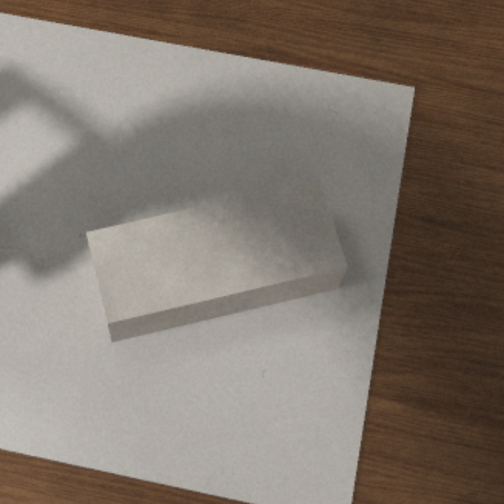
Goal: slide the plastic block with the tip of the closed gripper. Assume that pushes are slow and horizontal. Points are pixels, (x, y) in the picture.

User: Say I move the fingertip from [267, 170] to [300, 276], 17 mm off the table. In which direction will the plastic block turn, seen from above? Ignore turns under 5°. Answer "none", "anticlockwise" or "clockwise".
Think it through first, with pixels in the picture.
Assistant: In the picture, it goes mostly down.
The center of mass is at [214, 261].
The push's line passes right of the center of mass.
Pushing down, right of the center of mass, turns it clockwise.
Answer: clockwise
